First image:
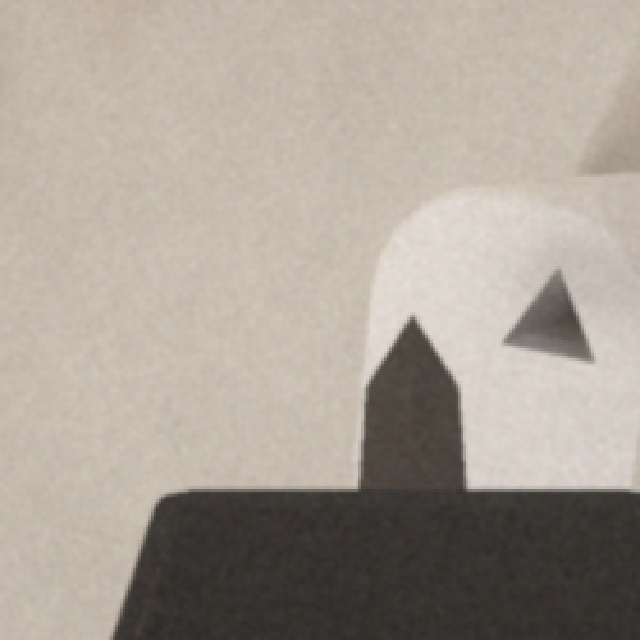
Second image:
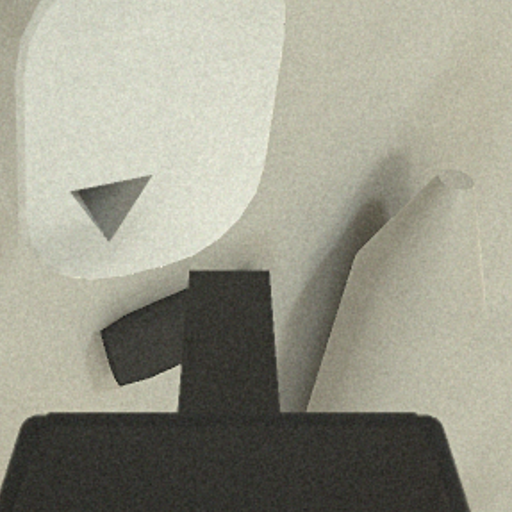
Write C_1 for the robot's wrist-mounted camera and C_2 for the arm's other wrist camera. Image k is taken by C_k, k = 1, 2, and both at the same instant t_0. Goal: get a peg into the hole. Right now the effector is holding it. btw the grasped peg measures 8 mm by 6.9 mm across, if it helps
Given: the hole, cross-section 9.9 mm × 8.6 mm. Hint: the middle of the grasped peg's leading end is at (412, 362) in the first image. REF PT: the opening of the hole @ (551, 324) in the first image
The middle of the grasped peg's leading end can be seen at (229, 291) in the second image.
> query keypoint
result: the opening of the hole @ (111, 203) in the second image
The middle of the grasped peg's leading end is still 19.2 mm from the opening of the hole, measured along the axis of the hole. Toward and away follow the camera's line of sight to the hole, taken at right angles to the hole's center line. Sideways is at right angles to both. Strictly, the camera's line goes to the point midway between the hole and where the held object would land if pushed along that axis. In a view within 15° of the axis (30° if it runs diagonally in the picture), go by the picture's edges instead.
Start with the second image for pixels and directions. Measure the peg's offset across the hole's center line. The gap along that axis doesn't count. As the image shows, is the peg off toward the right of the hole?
Yes

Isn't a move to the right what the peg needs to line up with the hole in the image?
No

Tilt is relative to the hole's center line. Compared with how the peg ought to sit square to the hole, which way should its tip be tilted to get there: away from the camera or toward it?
Toward it

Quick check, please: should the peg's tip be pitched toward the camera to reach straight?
Yes

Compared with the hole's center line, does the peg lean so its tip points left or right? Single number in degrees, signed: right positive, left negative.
+16

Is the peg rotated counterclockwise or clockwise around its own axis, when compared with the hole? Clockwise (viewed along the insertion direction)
counterclockwise

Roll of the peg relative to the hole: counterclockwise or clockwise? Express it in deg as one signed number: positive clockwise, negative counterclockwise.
-3

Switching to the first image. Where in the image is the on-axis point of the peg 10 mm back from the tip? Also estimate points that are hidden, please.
(412, 424)

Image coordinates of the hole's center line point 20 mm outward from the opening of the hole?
(465, 358)

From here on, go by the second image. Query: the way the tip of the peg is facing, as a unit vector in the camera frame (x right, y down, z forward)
[0.00, -0.40, 0.92]

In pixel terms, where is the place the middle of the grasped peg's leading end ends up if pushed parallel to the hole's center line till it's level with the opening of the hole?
(153, 183)

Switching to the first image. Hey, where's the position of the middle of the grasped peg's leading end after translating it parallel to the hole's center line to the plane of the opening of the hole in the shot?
(501, 330)
